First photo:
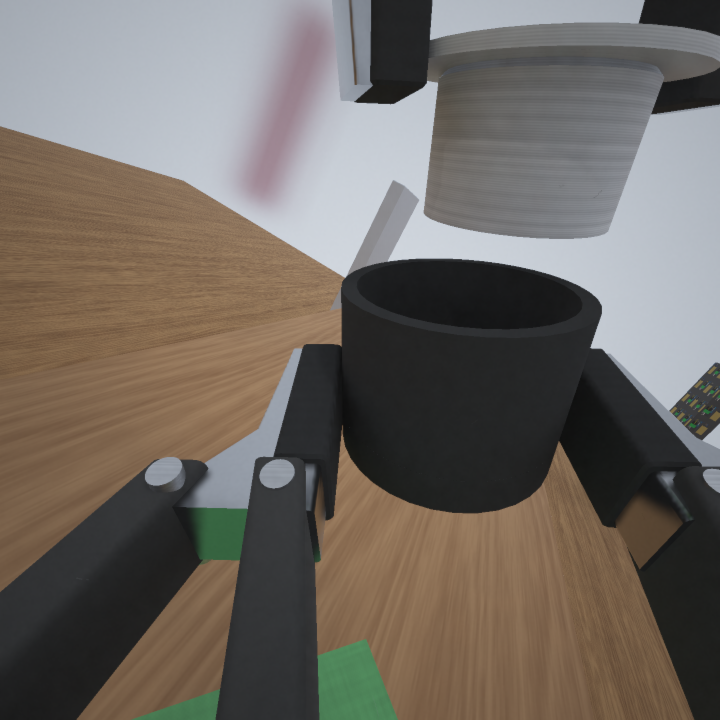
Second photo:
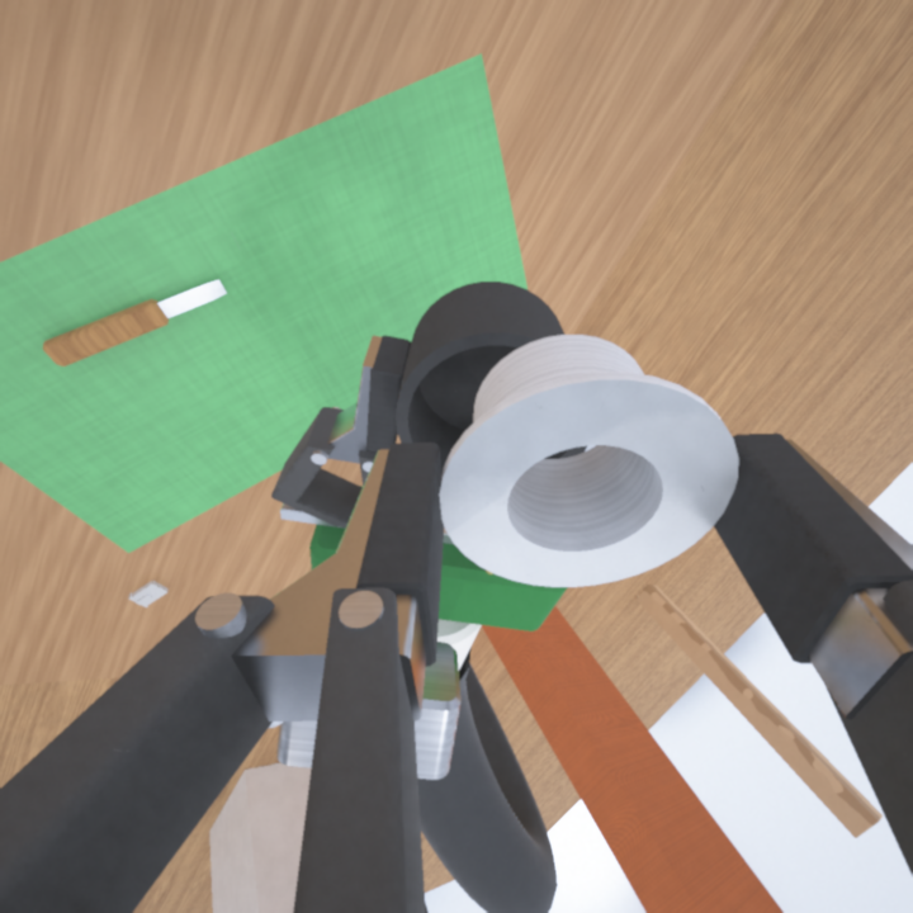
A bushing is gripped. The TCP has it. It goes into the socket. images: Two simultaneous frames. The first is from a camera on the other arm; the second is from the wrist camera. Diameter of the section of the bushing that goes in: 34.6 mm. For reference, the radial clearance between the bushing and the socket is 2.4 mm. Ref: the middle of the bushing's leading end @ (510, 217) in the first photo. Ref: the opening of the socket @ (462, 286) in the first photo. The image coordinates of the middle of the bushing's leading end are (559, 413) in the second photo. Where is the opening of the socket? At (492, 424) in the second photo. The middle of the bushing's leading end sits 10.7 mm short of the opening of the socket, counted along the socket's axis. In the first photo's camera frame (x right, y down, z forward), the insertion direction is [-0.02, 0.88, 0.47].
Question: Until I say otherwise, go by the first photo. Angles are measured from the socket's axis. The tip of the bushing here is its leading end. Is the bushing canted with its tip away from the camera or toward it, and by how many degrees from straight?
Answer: Tip away from the camera, 3°

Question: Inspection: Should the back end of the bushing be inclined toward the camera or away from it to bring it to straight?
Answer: The back end should be inclined 3° away from the camera.

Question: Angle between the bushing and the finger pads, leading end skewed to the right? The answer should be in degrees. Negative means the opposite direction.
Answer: -1

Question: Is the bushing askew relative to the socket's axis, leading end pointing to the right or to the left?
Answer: left

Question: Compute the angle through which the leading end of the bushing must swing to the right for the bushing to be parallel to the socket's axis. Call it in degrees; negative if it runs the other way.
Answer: 2

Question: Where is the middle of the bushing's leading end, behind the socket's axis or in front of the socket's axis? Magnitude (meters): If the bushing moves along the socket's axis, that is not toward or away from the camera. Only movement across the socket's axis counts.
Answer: 0.0147 m behind

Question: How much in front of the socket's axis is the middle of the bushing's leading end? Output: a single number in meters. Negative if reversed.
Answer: -0.0147

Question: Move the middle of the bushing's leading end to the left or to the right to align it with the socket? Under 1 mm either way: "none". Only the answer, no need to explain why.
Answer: left
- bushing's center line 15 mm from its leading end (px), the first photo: (530, 130)
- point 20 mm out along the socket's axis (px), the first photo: (480, 165)
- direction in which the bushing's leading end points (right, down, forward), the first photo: [-0.03, 0.86, 0.52]
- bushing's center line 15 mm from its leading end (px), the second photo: (572, 462)
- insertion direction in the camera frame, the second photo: [0.01, -0.60, 0.80]
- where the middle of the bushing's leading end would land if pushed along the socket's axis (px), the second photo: (551, 387)
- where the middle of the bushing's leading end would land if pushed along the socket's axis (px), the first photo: (500, 270)
